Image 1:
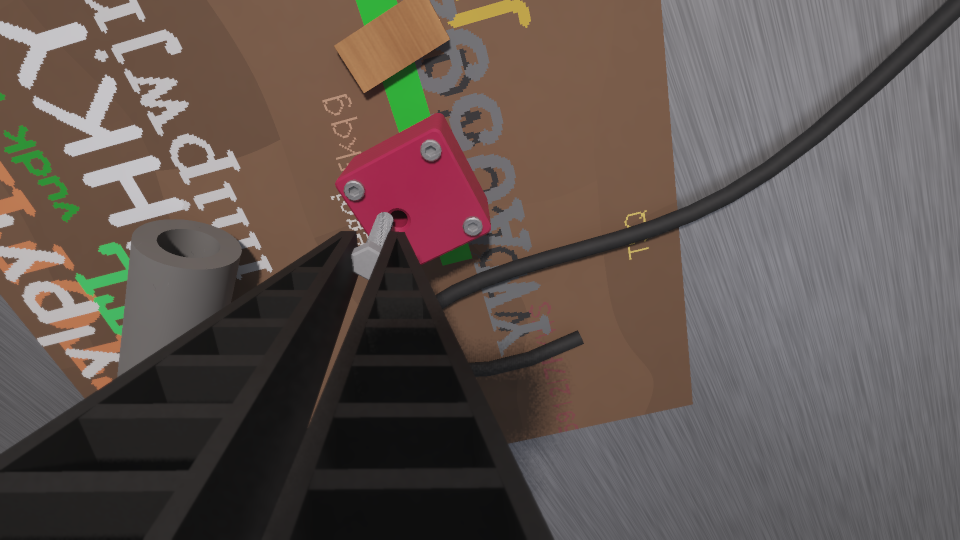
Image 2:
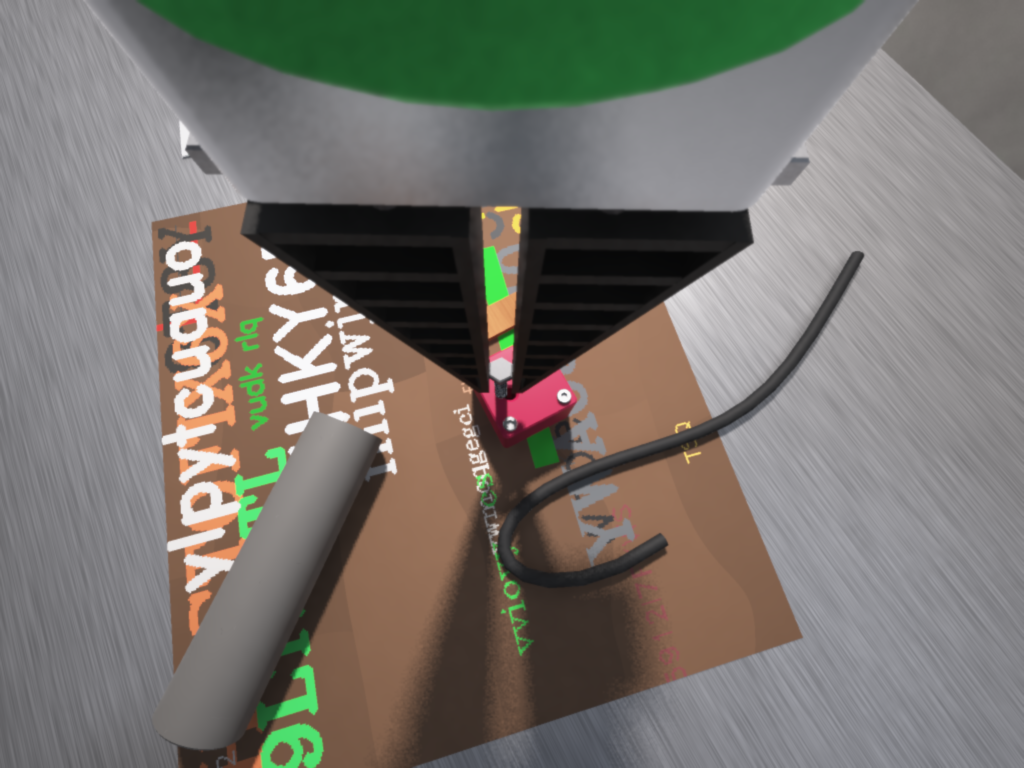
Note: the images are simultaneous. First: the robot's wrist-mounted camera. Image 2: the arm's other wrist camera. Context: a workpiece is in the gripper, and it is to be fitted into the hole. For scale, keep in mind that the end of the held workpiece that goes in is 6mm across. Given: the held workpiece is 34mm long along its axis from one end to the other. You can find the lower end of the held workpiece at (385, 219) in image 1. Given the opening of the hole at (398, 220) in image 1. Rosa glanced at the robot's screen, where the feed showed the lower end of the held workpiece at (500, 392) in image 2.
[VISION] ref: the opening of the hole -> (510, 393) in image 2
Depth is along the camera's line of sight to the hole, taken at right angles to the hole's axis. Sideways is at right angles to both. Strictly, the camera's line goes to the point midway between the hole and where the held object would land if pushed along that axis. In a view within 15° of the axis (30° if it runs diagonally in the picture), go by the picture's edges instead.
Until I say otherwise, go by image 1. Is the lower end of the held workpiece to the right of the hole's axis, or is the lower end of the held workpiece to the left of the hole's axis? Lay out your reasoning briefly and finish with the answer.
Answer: Tip at (385, 219), hole at (398, 220)
Gap along the axis ≈ 0.2 mm
Pushed straight in, it lands at (385, 219)
Its miss has a component of 12.5 px left
Scale that way ≈ 2.99 px/mm
Offset = 12.5 / 2.99 = 4.2 mm
Answer: Left
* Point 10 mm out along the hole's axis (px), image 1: (394, 231)
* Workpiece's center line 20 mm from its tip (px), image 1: (376, 243)
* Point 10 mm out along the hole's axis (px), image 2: (510, 387)
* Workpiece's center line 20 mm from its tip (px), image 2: (500, 380)
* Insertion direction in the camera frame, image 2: [-0.02, 0.30, 0.95]
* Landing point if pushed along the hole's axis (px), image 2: (500, 392)
